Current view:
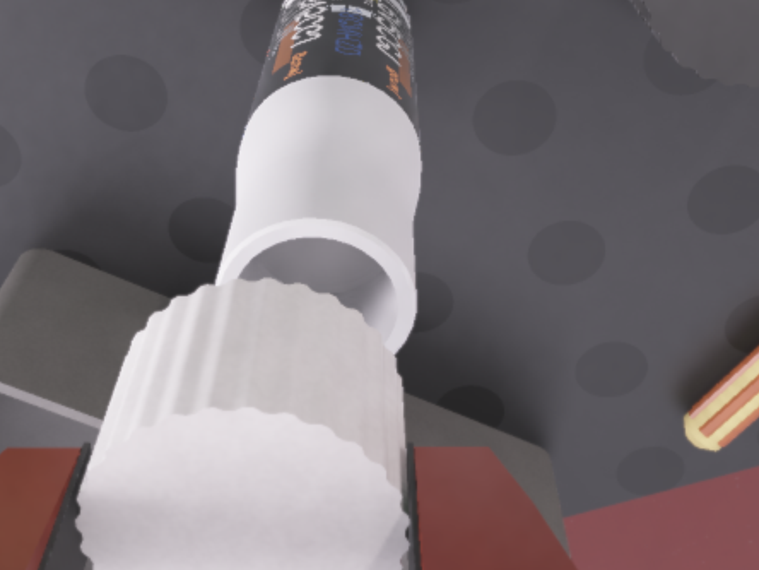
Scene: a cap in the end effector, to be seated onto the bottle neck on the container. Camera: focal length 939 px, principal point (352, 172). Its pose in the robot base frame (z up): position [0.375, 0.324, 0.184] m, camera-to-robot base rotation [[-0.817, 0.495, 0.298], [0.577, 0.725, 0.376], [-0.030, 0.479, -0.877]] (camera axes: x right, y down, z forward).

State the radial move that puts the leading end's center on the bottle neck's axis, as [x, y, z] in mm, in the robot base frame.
[-5.8, 0.4, 0.0]

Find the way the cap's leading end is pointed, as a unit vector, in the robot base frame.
[0.02, 0.00, -1.00]

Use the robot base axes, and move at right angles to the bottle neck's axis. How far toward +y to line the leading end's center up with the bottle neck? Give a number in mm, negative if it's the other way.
0.4

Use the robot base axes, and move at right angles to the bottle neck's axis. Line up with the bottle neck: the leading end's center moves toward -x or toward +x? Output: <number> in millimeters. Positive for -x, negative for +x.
5.8

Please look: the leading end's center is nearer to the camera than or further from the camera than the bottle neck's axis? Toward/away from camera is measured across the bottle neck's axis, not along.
further
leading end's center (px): (262, 393)
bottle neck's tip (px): (314, 307)
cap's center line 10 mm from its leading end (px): (253, 461)
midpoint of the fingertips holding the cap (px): (251, 476)
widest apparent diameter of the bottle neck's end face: 194 px
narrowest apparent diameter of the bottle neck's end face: 156 px
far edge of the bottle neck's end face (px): (303, 381)
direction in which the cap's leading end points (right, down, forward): [0.01, -0.47, 0.88]
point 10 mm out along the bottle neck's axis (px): (309, 362)
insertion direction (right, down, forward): [0.03, -0.48, 0.88]
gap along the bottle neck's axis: 11.9 mm
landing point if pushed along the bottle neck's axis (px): (273, 326)
